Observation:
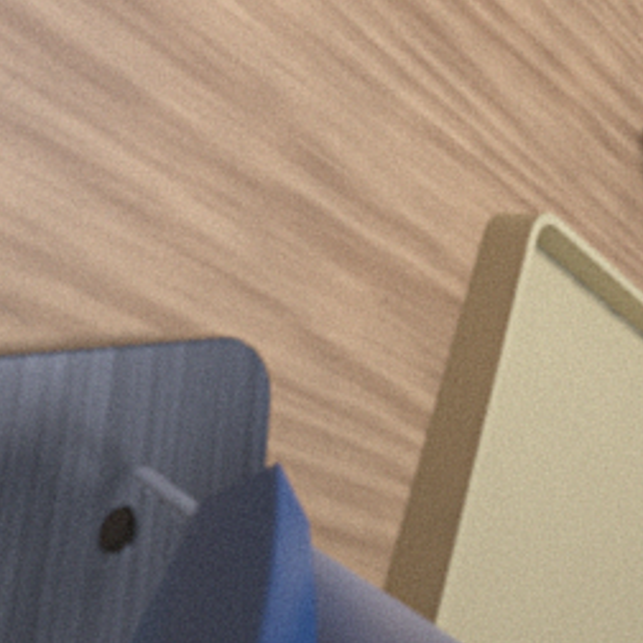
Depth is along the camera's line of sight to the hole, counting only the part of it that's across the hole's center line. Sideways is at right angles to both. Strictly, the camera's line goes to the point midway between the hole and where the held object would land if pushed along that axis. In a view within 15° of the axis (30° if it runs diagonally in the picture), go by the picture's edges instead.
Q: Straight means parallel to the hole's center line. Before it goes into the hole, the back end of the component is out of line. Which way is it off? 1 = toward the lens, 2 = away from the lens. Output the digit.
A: 1
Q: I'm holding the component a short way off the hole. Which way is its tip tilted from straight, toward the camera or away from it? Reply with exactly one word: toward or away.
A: away
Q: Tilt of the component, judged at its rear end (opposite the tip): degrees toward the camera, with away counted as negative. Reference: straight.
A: 4°
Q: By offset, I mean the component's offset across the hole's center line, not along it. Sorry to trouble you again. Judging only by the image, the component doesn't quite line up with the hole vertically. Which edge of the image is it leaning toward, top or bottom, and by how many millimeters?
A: Top, 6.2 mm
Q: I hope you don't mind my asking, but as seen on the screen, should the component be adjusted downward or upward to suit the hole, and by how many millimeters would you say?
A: Downward, 6.2 mm
